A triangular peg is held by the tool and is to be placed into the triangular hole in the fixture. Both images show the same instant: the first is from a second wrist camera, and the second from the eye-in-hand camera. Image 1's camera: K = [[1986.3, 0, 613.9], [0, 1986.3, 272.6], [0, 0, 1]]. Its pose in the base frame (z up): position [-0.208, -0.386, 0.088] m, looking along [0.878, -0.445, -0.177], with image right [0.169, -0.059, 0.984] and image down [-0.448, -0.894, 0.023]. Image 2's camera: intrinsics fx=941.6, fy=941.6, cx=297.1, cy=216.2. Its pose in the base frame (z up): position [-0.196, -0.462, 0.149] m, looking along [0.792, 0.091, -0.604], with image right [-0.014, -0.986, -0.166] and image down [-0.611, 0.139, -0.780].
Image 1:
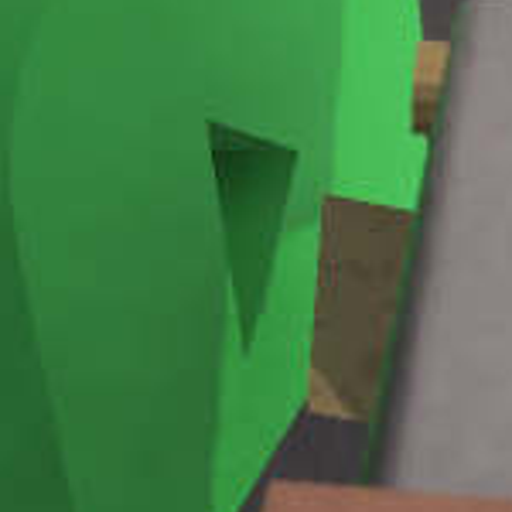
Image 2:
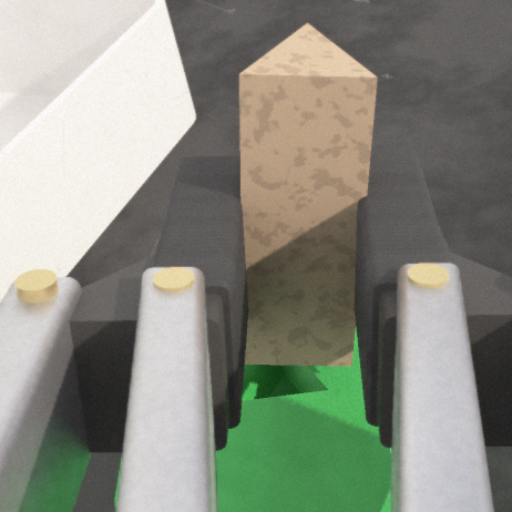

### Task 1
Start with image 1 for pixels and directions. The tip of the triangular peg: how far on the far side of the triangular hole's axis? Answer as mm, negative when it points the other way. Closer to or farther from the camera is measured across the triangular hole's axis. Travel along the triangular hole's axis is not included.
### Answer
2.9
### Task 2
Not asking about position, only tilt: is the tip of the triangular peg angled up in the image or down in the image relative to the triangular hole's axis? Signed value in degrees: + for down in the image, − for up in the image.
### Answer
-10
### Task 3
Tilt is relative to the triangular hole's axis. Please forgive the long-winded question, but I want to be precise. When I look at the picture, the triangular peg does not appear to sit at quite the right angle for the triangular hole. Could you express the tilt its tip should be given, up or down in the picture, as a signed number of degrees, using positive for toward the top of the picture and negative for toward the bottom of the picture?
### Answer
-10°
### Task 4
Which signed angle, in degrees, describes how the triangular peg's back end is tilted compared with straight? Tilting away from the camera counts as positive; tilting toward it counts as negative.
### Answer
+5°
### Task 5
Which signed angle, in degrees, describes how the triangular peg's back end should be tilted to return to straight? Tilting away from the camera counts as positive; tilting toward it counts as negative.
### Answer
-5°
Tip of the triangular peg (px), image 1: [334, 273]
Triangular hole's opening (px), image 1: [252, 211]
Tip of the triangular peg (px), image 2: [297, 342]
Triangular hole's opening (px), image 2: [271, 372]
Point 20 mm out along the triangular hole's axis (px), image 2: [246, 279]
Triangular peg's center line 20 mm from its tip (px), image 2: [301, 243]
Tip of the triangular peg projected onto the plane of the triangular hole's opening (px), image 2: [302, 364]
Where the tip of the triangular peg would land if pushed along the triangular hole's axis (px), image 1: [266, 272]
